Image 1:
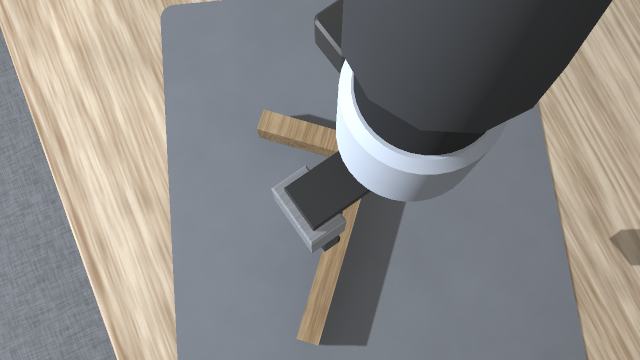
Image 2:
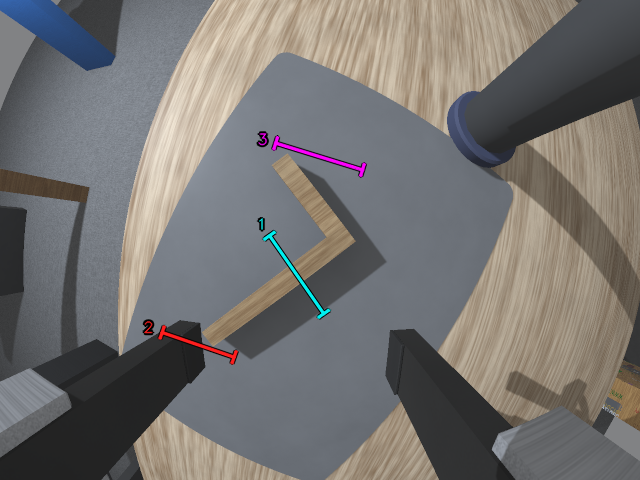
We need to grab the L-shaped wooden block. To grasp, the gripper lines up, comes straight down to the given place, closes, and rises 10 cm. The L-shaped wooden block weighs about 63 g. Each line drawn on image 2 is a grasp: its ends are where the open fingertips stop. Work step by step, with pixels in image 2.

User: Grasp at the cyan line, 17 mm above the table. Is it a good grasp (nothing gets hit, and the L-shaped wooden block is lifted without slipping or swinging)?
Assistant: Open fingertips: (269, 235) and (323, 313)
Way in: clear.
The fingers overlap it by 7 mm from their tips.
Width at the pads: 18 mm
Once gripped, the pads press on it head-on.
Weight: about 63 g
Center of mass: (284, 259), 16 mm horizontally from the middle of where it's gripped
The pads can hold that.
Answer: Yes
